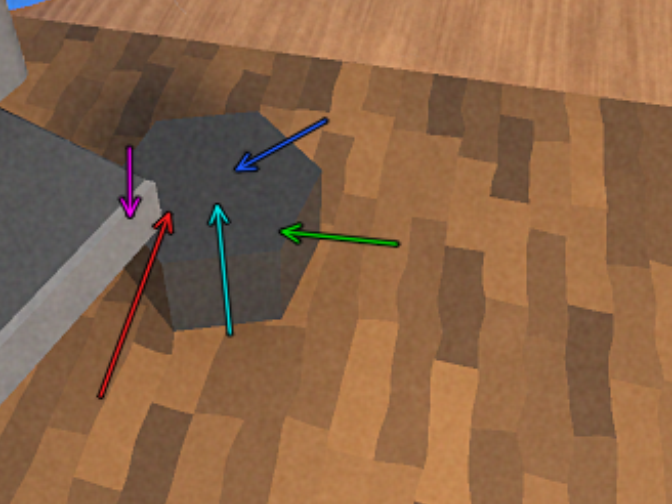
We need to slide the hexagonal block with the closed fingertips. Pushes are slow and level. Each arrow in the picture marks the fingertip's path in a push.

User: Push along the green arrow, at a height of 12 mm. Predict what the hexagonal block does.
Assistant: It slides along with almost no turn.
